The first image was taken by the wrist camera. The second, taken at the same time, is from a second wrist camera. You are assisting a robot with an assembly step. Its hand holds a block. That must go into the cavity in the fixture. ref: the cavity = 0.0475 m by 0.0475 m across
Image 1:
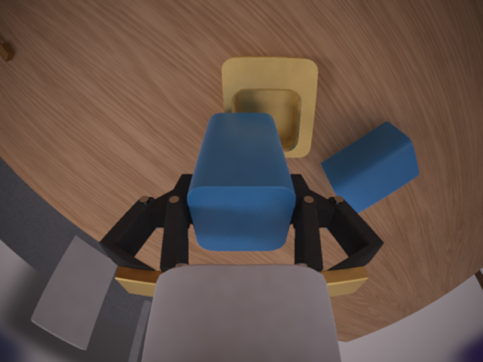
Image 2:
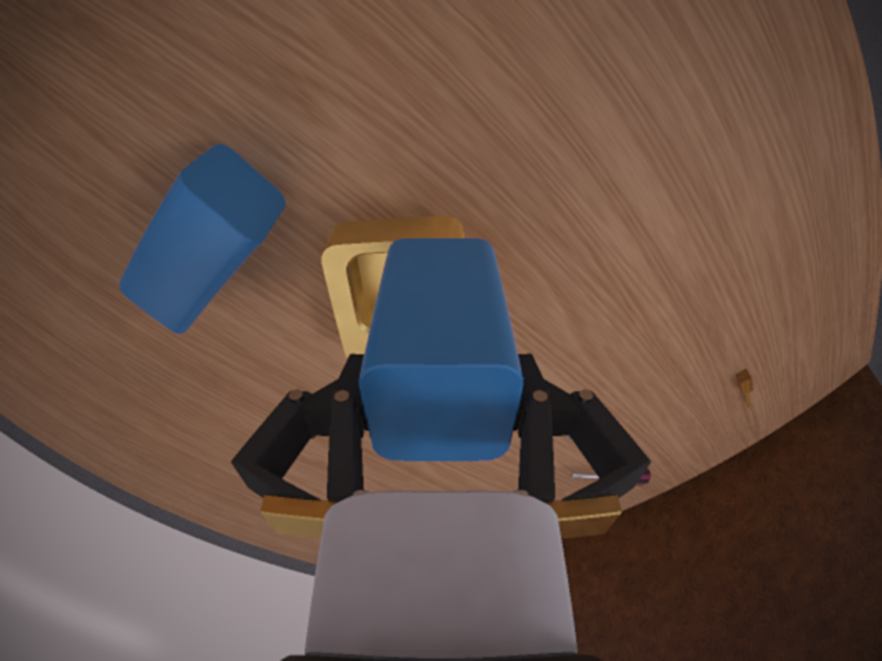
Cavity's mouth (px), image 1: (266, 121)
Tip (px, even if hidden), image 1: (241, 141)
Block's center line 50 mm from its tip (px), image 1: (241, 185)
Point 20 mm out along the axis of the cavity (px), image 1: (268, 132)
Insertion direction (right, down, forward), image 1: [0.03, -0.57, 0.82]
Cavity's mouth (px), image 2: (402, 295)
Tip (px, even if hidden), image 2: (441, 283)
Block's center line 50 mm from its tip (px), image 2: (441, 358)
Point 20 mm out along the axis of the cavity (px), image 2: (400, 322)
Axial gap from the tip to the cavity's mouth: 8.3 mm
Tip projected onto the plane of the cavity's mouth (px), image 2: (440, 273)
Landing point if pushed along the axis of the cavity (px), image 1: (241, 137)
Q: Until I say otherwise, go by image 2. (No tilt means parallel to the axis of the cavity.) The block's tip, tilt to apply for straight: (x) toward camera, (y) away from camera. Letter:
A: x
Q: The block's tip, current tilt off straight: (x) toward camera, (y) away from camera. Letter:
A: y
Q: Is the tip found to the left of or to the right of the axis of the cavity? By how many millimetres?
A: Right, 17.9 mm
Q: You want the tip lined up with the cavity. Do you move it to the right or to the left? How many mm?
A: Left, 17.9 mm
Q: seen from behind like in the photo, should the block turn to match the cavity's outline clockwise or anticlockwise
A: anticlockwise
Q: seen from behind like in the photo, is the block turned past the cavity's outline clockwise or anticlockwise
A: clockwise
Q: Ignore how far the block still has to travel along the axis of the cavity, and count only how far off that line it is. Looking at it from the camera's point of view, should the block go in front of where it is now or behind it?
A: behind
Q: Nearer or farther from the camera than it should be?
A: nearer
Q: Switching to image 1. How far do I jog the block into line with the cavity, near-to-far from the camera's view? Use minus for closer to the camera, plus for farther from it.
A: -11.3 mm
